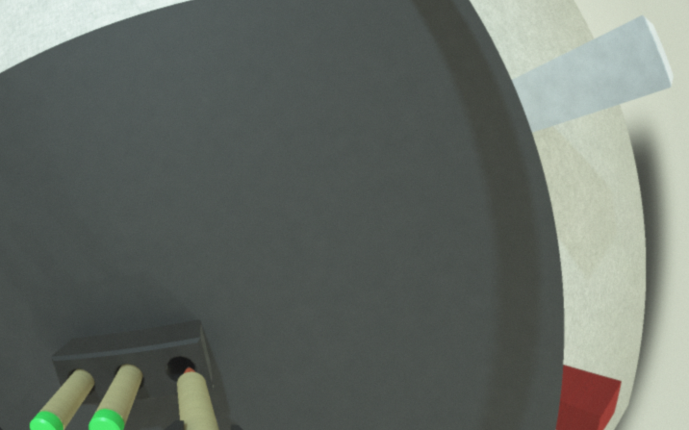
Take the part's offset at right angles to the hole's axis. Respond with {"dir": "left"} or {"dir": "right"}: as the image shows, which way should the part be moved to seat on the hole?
{"dir": "left"}

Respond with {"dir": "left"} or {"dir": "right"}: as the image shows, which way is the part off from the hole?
{"dir": "right"}

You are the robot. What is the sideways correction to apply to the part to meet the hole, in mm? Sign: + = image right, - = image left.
-3.8 mm

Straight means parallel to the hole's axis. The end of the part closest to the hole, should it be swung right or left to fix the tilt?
It should be swung right.

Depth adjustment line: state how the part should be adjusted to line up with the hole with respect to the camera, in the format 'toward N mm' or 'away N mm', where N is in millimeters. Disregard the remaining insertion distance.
away 3.0 mm

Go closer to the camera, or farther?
Farther.

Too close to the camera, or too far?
Too close.
